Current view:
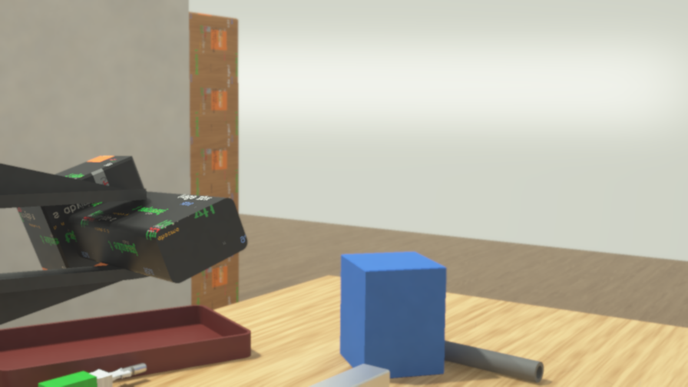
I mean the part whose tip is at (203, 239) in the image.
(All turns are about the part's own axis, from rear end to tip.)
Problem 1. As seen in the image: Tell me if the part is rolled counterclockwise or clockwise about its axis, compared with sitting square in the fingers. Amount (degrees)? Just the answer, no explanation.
20° counterclockwise
